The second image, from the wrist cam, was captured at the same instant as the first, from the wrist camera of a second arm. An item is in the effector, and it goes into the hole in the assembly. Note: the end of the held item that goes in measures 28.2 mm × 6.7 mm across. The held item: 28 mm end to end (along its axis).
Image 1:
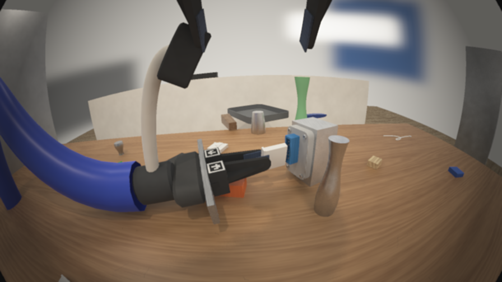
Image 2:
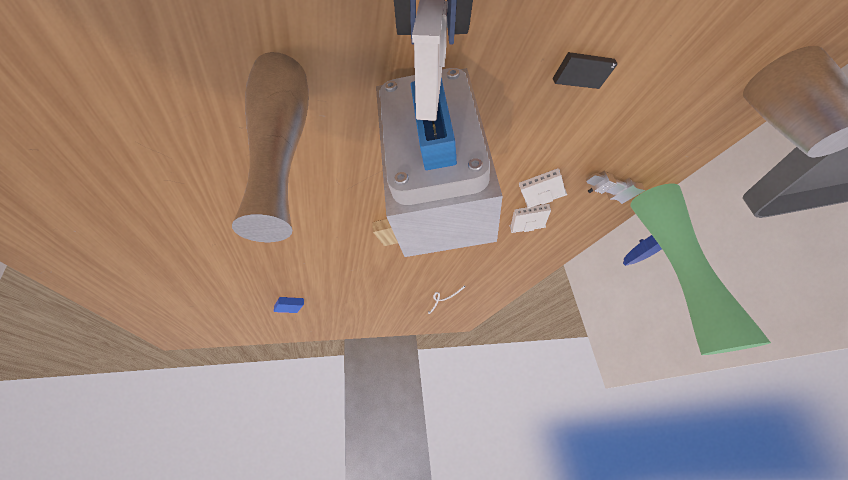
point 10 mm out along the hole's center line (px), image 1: x=280, y=152
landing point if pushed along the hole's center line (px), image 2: x=430, y=100
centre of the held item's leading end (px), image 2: x=429, y=93
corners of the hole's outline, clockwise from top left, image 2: x=416, y=84, x=435, y=80, x=447, y=137, x=426, y=141
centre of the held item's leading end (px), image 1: x=285, y=154

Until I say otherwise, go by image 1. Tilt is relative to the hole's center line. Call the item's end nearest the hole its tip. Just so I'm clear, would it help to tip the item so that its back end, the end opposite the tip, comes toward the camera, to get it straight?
Yes

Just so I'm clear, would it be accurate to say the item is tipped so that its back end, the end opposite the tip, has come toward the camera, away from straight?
No

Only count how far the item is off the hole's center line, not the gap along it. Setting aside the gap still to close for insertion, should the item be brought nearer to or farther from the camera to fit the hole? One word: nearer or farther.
nearer

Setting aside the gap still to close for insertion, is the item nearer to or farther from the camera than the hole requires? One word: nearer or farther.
farther

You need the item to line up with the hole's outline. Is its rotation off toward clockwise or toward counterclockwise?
It's off toward clockwise.

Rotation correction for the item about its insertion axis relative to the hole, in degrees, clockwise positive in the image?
-12
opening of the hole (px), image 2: x=431, y=109
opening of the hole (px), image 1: x=287, y=150
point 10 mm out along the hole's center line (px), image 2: x=427, y=85
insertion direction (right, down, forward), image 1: [0.90, -0.19, 0.39]

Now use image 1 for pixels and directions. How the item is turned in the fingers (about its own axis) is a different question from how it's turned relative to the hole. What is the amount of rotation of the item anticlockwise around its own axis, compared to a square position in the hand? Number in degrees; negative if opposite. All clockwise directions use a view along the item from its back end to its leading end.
-6
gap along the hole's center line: 3 mm
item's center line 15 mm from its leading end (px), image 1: x=273, y=157
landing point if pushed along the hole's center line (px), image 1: x=287, y=153

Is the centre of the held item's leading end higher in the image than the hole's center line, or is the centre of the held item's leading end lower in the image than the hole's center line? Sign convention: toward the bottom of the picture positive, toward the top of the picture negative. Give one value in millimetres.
4

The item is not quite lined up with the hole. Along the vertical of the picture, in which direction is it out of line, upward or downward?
Downward
